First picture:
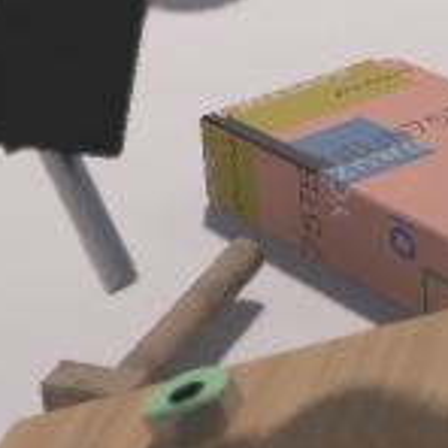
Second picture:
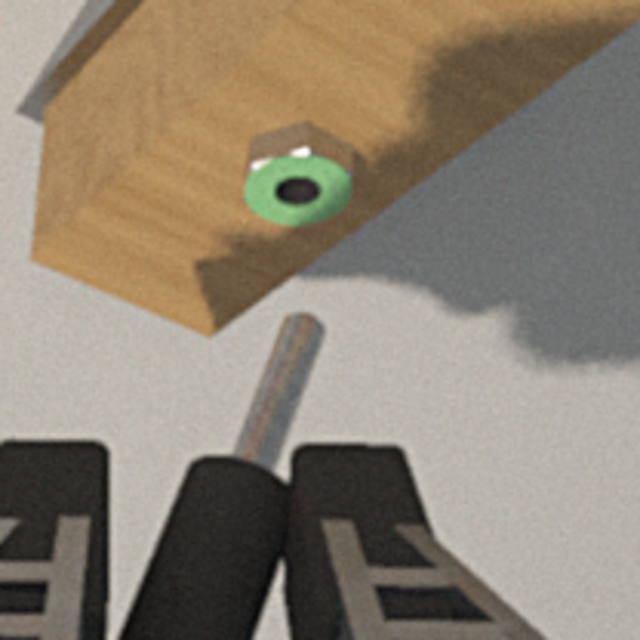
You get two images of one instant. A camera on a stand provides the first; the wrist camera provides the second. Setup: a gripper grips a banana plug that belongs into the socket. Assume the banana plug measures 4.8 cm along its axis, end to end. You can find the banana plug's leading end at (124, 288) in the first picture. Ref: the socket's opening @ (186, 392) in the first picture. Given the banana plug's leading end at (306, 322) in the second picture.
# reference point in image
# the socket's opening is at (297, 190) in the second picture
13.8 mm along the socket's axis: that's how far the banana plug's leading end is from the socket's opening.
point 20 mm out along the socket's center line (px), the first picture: (109, 230)

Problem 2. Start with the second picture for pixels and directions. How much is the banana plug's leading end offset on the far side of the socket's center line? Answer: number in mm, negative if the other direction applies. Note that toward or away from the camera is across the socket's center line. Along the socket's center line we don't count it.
1.4
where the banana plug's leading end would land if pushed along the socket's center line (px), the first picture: (177, 400)
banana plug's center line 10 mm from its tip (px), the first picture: (82, 202)

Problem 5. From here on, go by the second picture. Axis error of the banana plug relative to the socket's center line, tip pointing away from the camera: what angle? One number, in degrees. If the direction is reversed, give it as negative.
3.2

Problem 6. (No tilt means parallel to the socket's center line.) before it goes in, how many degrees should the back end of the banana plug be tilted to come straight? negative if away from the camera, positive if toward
-3.2°
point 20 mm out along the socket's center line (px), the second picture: (301, 373)

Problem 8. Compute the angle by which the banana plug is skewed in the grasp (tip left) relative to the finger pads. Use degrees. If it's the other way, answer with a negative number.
-19.8
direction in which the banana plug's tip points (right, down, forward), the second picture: [0.36, -0.78, 0.51]
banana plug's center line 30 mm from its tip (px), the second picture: (194, 617)

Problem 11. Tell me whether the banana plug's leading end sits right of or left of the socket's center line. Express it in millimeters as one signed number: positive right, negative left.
0.6
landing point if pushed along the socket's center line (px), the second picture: (304, 200)
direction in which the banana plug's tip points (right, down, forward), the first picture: [0.44, 0.90, -0.06]

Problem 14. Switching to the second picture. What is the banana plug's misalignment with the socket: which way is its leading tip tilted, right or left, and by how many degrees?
Right, 17.9 degrees
